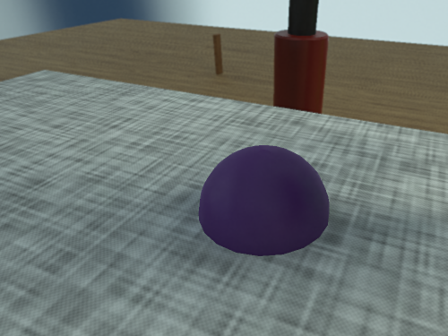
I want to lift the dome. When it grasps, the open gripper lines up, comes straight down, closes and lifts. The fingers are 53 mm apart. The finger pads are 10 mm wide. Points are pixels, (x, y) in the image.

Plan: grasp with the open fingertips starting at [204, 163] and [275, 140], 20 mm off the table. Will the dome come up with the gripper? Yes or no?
No
